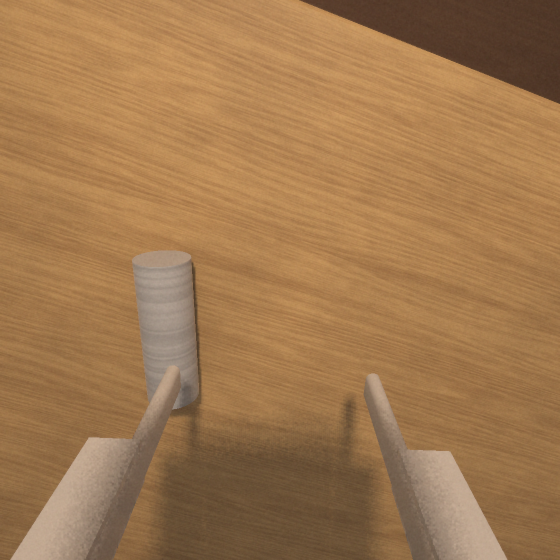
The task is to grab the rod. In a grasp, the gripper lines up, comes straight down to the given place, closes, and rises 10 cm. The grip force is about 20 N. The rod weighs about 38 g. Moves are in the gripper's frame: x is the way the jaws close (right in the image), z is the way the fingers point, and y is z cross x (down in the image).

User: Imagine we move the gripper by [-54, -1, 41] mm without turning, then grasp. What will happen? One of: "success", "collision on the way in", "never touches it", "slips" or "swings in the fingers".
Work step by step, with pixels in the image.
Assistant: Open fingertips: [93, 324] and [241, 330]
Their height above the table: 11 mm
Way in: clear.
The fingers overlap it by 15 mm from their tips.
Width at the pads: 26 mm
Once gripped, the pads press on it head-on.
Weight: about 38 g
Center of mass: [168, 330], 1 mm horizontally from the middle of where it's gripped
The pads can hold that.
Answer: success

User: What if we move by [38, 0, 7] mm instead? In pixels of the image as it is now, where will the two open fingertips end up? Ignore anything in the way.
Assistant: [275, 371] and [450, 378]

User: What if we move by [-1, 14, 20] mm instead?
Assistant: [190, 377] and [350, 383]

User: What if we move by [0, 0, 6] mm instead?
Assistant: [184, 368] and [361, 375]

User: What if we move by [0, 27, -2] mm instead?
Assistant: [183, 432] and [357, 439]

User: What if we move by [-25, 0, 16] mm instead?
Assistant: [134, 354] and [301, 361]

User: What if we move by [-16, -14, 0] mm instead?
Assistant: [138, 346] and [327, 353]

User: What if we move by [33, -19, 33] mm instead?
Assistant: [266, 305] and [425, 312]
